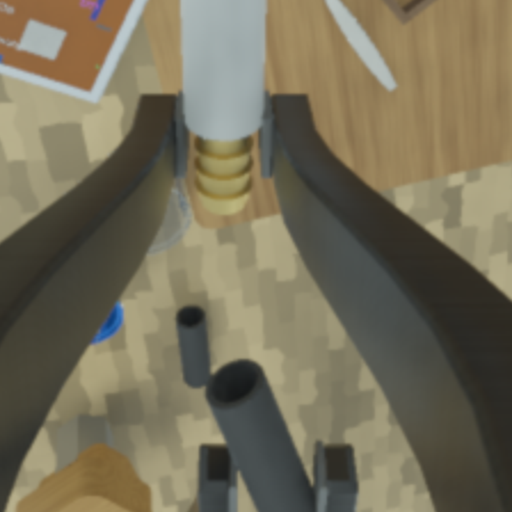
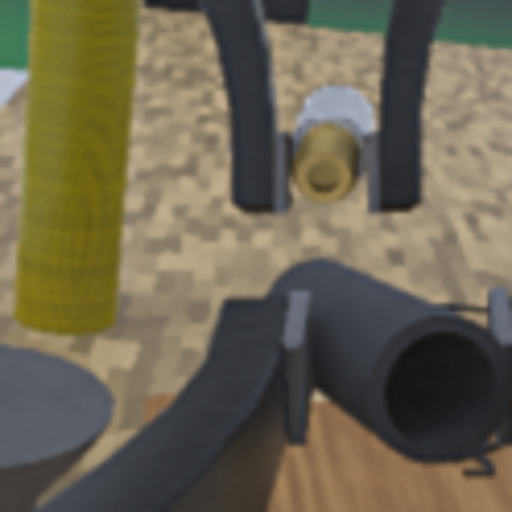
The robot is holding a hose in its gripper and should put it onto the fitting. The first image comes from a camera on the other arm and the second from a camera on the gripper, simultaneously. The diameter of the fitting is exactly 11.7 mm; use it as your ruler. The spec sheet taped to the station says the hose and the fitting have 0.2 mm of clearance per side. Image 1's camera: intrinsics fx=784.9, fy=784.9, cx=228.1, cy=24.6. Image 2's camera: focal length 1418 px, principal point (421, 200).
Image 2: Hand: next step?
Swing the hose's tail end 19.4° left and 7.7° down in the image, pivoting on its leading end. Shift the hose 2.4 mm left and 5.4 mm up in the image. Then push it straight on.
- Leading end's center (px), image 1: (234, 382)
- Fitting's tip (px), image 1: (223, 199)
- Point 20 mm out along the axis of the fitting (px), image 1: (224, 274)
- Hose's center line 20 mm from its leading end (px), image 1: (260, 443)
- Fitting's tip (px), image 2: (323, 177)
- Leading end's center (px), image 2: (317, 316)
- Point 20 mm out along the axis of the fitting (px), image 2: (316, 204)
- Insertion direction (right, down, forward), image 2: [-0.01, -0.23, 0.97]
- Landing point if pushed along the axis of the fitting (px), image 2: (337, 207)
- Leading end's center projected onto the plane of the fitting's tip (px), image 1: (235, 183)

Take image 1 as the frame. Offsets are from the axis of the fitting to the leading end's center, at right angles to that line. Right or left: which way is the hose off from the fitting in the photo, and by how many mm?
Right, 2.3 mm

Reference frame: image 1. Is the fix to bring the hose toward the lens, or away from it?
Toward the lens, 5.4 mm.
